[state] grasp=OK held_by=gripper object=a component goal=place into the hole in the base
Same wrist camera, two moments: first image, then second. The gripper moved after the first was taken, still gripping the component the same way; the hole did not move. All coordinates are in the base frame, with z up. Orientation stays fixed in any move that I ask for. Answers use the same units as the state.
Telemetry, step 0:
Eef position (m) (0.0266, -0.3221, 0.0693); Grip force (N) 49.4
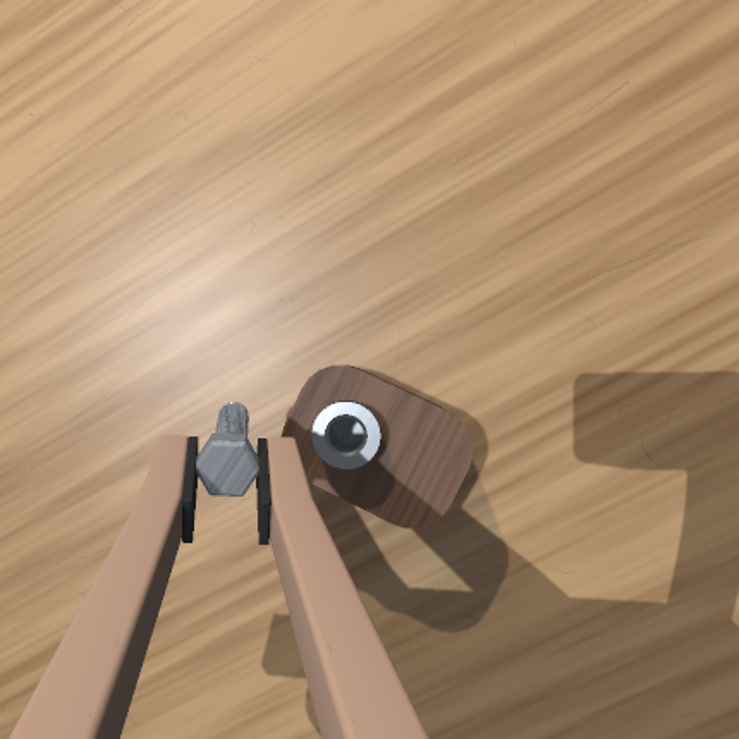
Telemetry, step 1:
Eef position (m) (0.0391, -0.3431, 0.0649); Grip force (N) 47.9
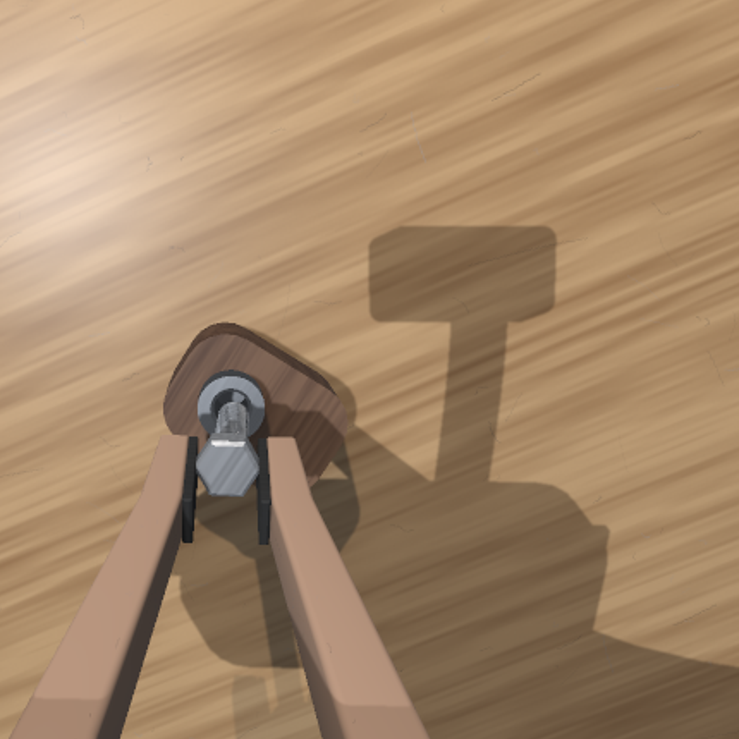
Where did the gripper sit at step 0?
(0.0266, -0.3221, 0.0693)

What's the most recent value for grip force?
47.9 N
